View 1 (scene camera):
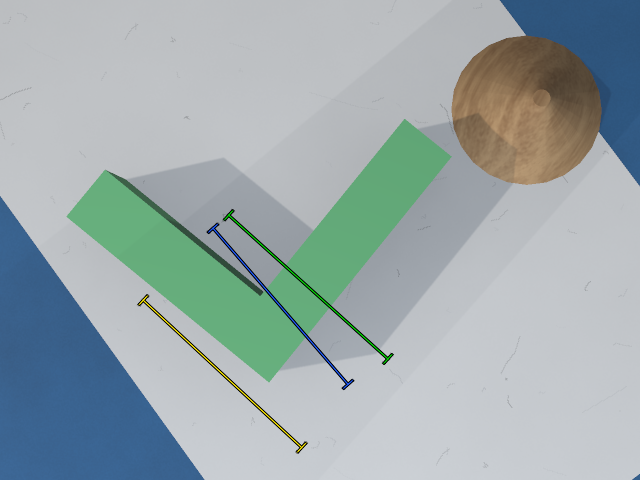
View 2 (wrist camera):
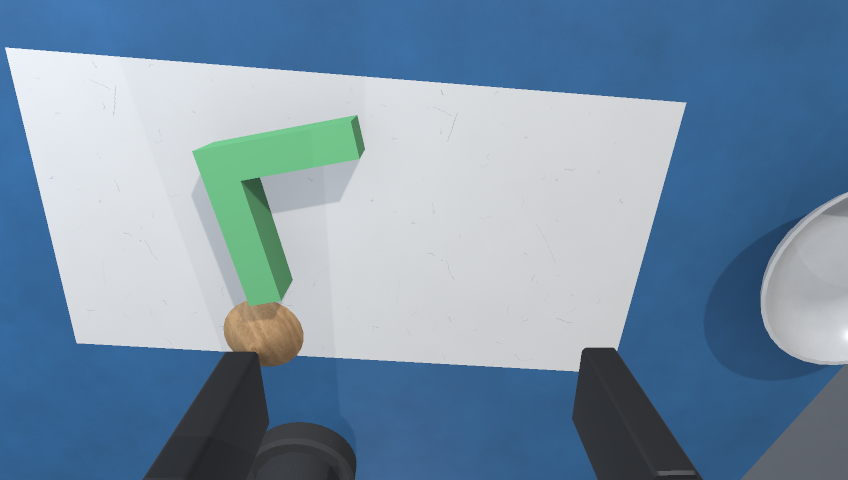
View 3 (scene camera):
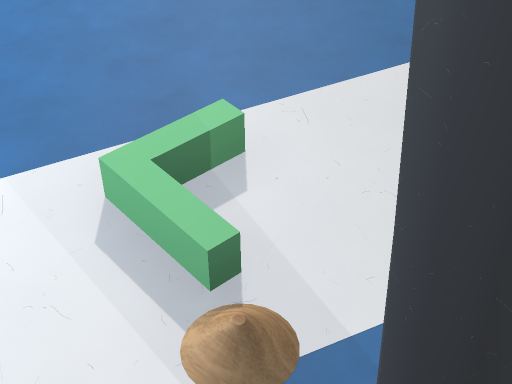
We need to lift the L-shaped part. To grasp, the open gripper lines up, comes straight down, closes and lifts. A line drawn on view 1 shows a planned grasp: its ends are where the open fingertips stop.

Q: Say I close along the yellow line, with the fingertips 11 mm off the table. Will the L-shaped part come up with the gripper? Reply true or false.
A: false
